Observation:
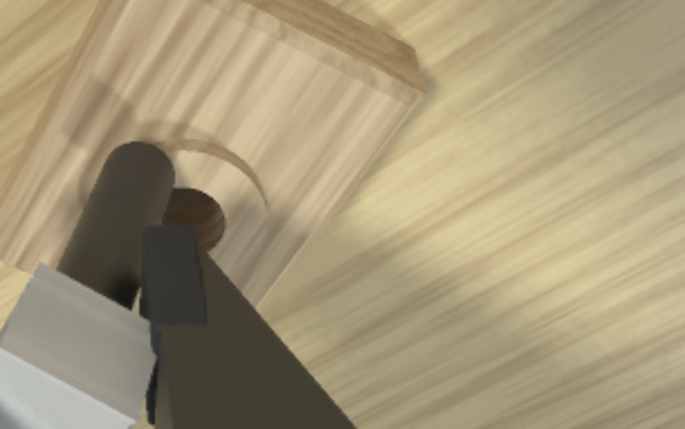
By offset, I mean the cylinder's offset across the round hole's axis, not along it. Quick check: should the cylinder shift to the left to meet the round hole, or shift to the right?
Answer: It should shift to the right.
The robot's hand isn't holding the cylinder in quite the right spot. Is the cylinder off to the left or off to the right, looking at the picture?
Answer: It's off to the left.
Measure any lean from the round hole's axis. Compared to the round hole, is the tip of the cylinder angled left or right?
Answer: Right.
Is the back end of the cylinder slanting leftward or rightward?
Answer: It slants leftward.
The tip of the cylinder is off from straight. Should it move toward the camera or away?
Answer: toward
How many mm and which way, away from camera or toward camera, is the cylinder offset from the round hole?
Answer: 7.6 mm toward the camera.
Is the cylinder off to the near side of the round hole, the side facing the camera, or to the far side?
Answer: near
